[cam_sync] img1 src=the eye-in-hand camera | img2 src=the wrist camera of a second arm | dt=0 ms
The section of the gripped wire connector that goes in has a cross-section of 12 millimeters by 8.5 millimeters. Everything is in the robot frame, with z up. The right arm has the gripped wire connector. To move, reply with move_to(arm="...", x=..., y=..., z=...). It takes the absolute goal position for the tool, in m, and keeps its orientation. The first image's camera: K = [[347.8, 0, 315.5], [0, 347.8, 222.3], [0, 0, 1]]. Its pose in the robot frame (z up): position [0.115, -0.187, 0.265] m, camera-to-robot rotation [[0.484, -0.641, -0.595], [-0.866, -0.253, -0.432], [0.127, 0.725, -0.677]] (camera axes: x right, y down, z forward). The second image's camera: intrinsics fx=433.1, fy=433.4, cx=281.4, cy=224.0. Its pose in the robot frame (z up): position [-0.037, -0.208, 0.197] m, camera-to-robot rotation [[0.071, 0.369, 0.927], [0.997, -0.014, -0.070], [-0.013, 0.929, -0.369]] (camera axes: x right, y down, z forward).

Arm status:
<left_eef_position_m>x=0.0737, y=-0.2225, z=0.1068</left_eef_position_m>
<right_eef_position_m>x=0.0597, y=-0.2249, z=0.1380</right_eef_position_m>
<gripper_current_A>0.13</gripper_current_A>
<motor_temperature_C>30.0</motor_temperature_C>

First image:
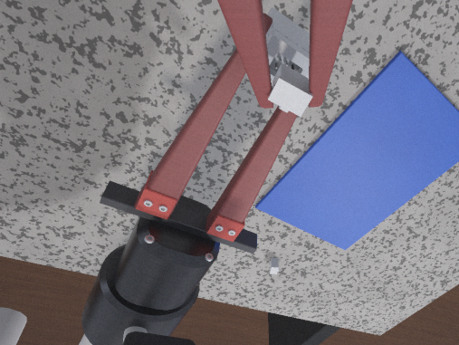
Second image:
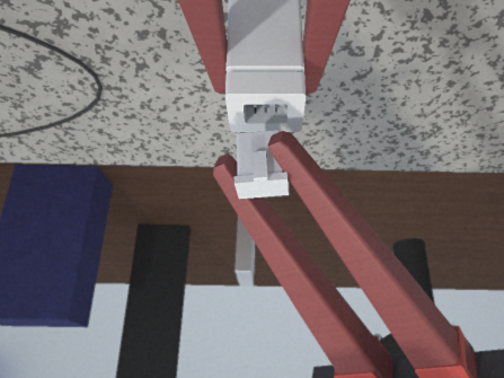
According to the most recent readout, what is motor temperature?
30.0 C
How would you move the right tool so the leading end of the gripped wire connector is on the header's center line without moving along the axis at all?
move_to(arm="right", x=0.0594, y=-0.2230, z=0.1379)
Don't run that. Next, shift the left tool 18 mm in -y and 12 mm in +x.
move_to(arm="left", x=0.0857, y=-0.2405, z=0.1068)
